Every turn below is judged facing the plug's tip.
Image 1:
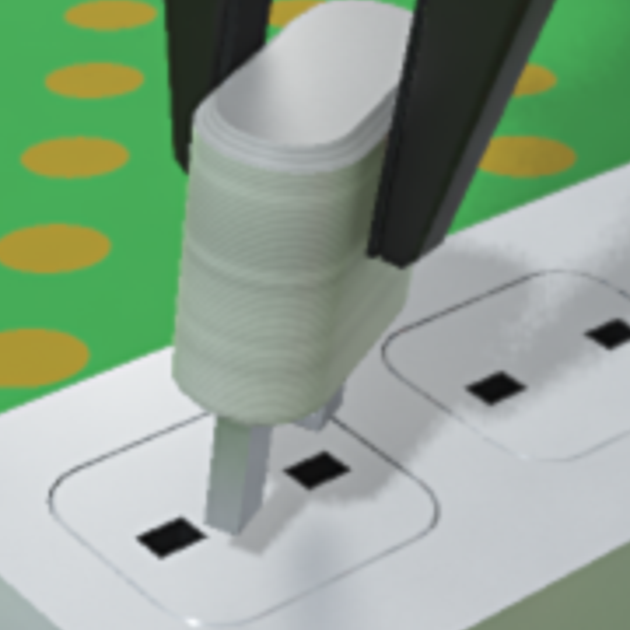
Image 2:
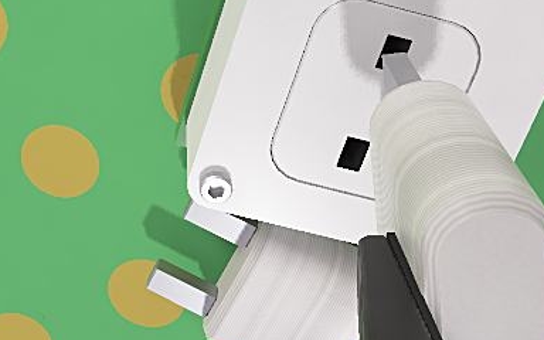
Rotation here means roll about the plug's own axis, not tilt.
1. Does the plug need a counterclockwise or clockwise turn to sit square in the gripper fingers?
Counterclockwise
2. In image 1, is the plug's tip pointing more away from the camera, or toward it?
Away
